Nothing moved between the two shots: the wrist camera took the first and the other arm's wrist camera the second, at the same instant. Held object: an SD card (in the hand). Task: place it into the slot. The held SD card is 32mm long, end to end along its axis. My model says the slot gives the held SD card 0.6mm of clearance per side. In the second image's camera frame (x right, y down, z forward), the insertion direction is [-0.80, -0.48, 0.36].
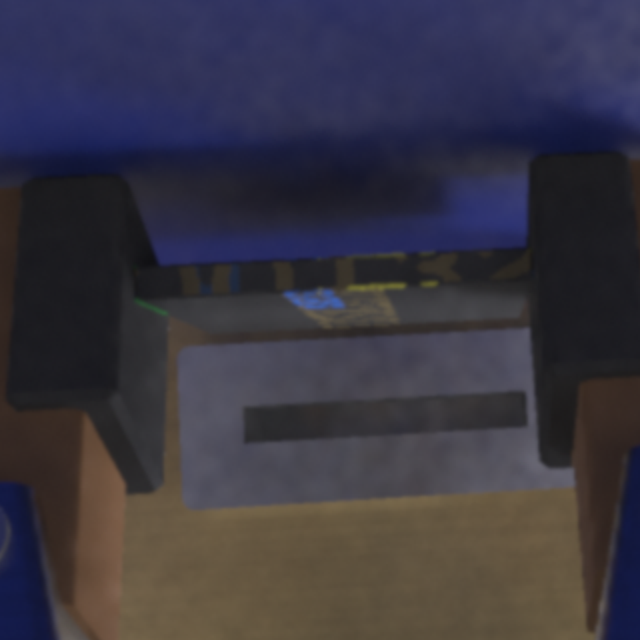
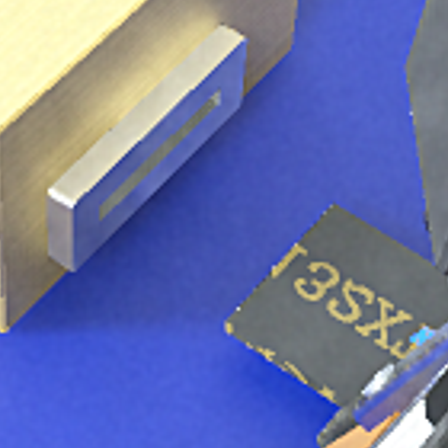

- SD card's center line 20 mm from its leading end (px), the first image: [348, 290]
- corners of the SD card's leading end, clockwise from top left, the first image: [210, 307], [517, 291], [518, 317], [211, 334]

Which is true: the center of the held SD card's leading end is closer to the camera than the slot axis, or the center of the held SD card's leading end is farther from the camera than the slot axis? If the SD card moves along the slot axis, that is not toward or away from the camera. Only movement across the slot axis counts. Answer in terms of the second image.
farther

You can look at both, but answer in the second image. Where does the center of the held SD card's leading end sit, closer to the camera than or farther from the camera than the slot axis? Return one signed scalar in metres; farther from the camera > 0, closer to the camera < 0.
0.007
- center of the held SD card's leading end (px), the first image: [365, 312]
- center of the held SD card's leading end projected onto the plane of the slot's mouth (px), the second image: [160, 188]
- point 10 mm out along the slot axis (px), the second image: [223, 192]
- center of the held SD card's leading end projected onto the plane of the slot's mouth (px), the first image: [378, 328]
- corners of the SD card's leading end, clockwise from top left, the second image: [333, 202], [331, 211], [223, 330], [224, 320]
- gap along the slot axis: 0.019 m
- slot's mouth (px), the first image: [386, 416]

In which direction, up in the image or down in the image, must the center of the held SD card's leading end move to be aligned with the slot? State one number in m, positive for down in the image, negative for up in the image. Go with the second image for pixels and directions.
-0.004
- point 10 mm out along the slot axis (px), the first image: [380, 415]

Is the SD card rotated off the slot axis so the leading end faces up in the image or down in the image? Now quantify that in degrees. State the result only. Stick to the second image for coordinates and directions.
0°
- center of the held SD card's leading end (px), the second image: [279, 264]

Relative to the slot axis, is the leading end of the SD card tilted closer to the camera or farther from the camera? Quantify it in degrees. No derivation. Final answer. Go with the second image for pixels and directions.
0°
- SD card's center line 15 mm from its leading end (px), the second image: [376, 326]
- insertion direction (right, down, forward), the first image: [-0.08, 0.09, 0.99]

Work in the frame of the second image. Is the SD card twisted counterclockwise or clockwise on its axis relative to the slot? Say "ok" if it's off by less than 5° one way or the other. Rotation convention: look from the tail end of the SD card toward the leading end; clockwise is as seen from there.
ok
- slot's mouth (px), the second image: [161, 153]

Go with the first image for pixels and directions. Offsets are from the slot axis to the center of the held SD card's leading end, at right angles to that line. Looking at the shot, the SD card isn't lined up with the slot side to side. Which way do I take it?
Right

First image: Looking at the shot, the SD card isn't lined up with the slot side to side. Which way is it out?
Left
